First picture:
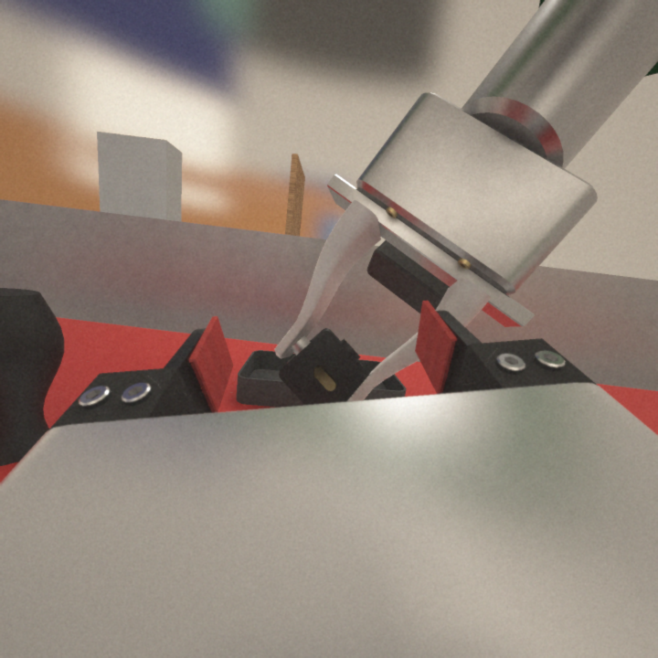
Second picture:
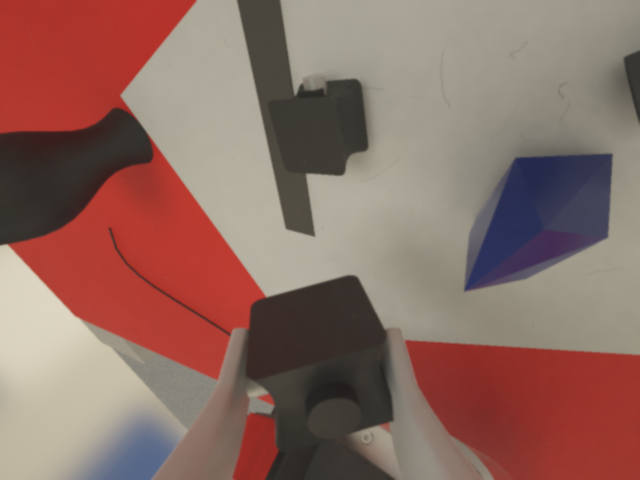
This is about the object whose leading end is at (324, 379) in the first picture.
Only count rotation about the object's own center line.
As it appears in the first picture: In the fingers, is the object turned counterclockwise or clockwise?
Clockwise
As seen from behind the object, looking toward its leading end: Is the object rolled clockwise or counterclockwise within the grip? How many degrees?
8° counterclockwise
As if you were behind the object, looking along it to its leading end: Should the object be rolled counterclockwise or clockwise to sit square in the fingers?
Clockwise
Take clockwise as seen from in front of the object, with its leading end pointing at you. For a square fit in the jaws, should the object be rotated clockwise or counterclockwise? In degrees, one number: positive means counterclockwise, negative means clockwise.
8
